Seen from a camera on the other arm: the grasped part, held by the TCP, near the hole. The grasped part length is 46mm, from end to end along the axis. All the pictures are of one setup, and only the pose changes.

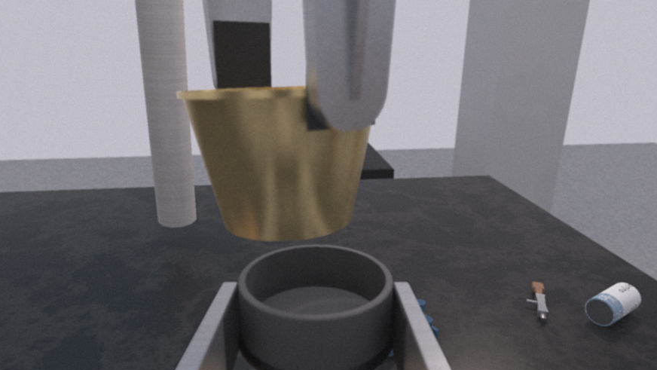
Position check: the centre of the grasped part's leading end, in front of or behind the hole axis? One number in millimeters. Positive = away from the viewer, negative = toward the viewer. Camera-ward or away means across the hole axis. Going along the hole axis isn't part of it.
+8

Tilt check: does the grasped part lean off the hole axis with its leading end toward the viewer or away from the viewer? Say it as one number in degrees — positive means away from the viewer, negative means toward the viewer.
-3

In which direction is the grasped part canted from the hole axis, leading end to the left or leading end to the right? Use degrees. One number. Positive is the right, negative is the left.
+2

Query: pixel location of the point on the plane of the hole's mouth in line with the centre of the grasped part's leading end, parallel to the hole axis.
[289, 265]

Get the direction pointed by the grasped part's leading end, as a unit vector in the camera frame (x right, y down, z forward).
[0.03, 0.97, 0.24]

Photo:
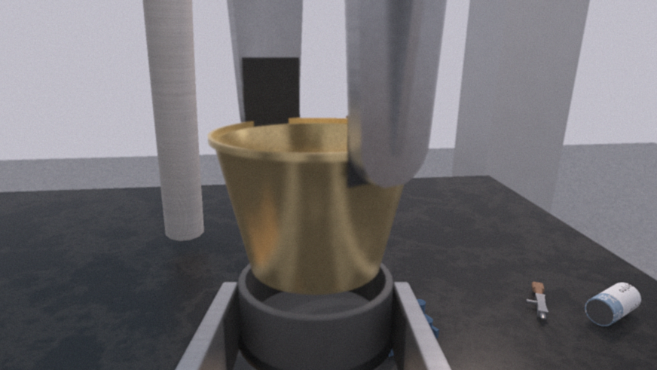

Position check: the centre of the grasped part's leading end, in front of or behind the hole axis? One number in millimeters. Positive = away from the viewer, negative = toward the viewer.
0

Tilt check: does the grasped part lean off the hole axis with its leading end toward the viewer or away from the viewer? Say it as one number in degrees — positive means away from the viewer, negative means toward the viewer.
0

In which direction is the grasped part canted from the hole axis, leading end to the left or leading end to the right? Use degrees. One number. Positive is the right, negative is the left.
0

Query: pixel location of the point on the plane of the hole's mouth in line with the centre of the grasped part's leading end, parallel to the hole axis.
[315, 275]

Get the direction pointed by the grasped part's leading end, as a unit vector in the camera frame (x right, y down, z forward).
[0.00, 0.96, 0.29]

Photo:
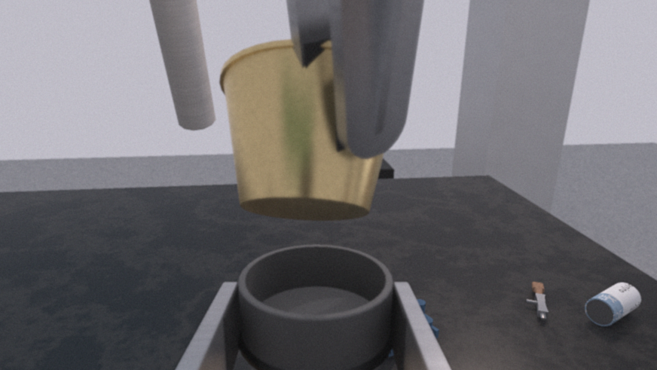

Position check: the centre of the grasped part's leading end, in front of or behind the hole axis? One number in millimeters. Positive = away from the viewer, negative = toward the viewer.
+5

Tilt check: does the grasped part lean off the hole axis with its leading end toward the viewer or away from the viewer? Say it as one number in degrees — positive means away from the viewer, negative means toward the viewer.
-30

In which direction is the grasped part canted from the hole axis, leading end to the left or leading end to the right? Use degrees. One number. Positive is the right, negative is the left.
-3

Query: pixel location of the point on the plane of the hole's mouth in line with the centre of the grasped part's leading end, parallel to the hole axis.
[305, 269]

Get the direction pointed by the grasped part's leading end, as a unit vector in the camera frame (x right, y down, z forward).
[-0.05, 0.97, -0.22]

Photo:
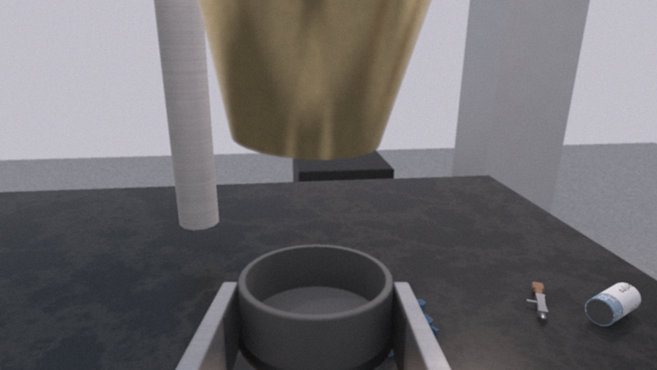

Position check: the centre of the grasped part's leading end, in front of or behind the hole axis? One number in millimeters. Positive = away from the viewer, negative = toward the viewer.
-8

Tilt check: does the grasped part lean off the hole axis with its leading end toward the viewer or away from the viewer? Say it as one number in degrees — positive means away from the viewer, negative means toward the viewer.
+5

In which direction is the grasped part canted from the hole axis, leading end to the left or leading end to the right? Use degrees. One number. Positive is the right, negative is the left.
-4

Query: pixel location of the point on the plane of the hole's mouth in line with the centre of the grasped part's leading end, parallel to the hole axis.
[307, 286]

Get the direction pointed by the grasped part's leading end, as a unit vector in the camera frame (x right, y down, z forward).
[-0.06, 0.93, 0.37]
